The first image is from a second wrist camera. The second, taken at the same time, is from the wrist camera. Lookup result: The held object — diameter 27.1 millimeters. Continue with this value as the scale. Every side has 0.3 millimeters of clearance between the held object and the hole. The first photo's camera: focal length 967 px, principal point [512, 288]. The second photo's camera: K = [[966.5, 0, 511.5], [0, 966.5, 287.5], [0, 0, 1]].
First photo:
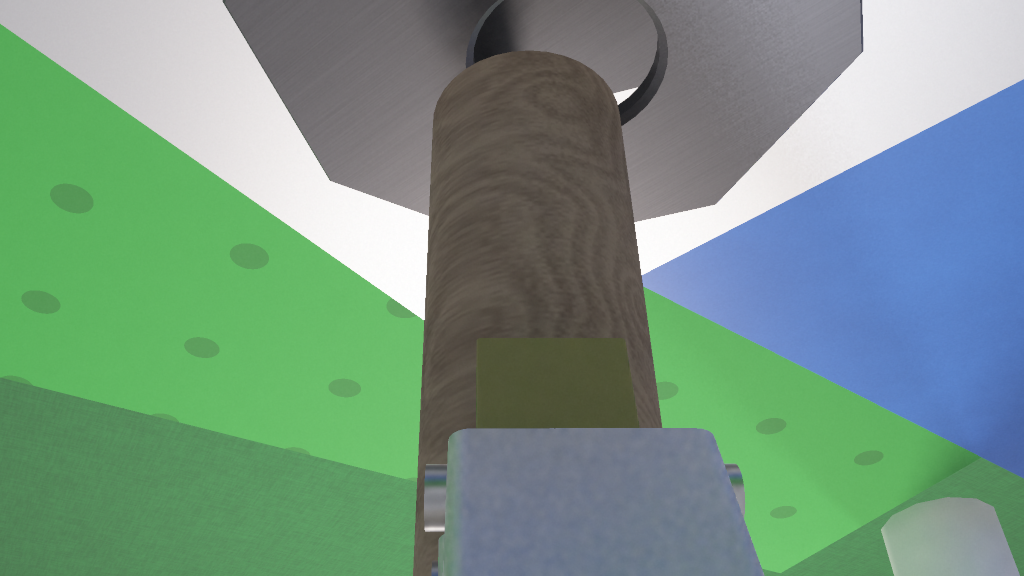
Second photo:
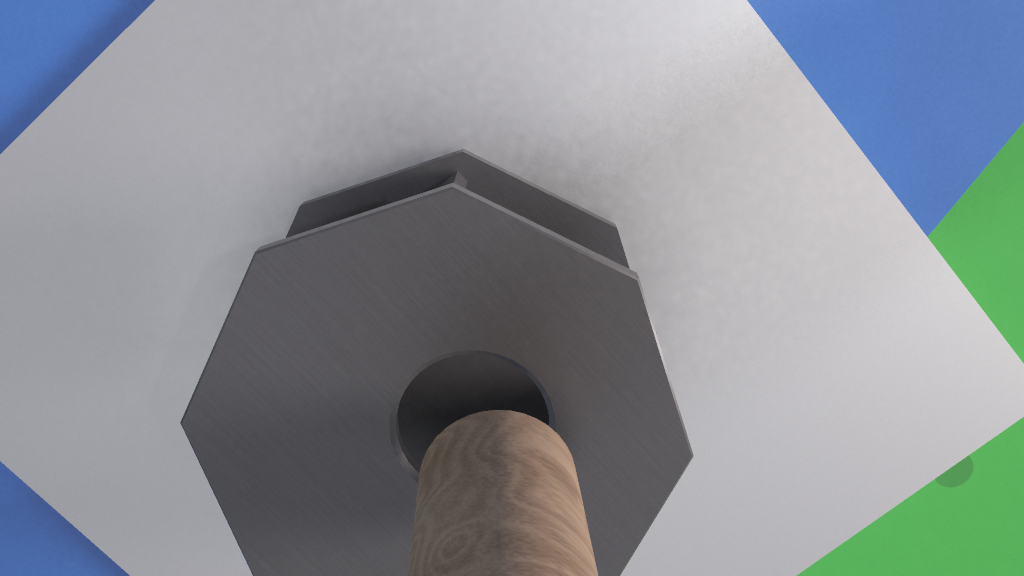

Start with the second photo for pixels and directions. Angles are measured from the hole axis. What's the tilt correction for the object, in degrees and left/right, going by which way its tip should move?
2° right

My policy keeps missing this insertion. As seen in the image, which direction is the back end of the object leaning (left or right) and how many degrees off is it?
Right, 2 degrees

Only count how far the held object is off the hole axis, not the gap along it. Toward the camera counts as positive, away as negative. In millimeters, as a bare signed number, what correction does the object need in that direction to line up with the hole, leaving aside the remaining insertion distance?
5.7

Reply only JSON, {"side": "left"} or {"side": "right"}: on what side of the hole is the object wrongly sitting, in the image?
{"side": "right"}

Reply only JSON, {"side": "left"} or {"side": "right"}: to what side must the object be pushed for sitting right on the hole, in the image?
{"side": "left"}
